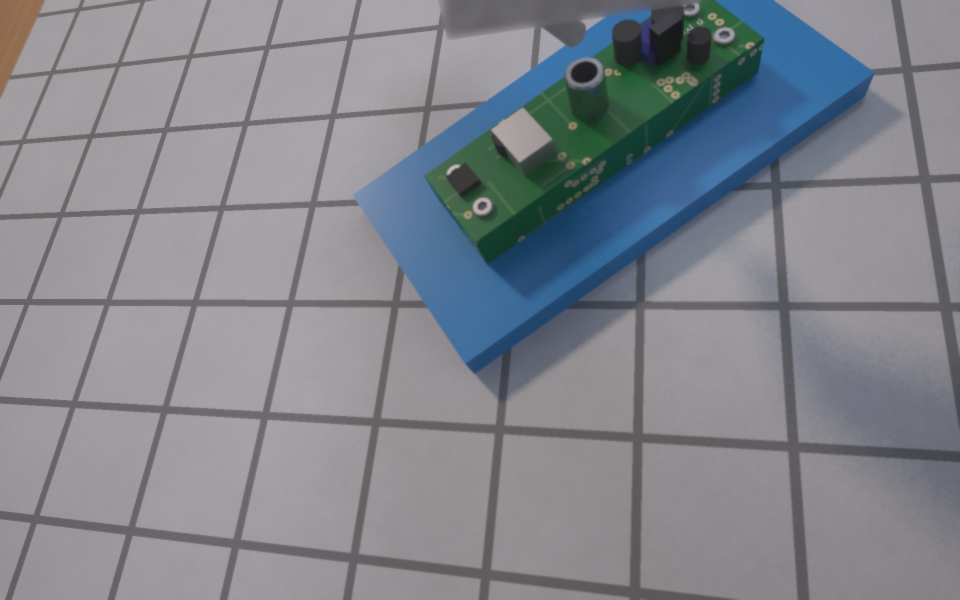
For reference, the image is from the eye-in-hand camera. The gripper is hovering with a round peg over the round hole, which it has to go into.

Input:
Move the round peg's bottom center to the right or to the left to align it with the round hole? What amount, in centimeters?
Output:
0.00 cm
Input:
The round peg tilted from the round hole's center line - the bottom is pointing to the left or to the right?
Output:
Right
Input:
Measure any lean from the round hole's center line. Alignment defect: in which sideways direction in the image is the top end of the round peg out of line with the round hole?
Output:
Left
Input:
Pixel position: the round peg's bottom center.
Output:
(578, 36)
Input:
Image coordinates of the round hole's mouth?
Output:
(584, 72)
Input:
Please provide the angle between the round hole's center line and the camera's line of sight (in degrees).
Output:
42
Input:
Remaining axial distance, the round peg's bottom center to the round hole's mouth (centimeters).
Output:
0.91 cm
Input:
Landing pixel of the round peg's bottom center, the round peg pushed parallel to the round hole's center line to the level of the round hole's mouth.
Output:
(584, 72)
